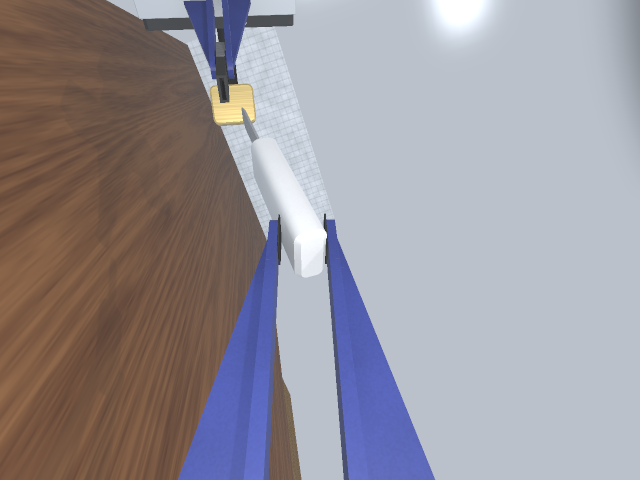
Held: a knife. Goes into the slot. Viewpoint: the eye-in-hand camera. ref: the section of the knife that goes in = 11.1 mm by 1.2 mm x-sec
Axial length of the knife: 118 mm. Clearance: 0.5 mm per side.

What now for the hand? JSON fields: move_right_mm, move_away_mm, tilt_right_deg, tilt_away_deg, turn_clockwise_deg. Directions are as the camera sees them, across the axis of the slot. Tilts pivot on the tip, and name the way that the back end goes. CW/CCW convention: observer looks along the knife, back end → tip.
{"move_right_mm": -9.9, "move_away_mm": -10.7, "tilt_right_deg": -9, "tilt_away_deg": 0, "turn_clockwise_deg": 0}

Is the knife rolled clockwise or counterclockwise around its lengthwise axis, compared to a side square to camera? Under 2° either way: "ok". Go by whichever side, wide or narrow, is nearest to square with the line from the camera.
clockwise
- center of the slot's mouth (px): (222, 89)
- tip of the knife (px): (242, 113)
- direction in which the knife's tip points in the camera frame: [-0.34, -0.66, 0.67]
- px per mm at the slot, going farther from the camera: 1.8
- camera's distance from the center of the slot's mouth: 23.6 cm
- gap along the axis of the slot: 7.0 mm
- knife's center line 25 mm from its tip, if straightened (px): (244, 135)
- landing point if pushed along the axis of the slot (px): (242, 108)
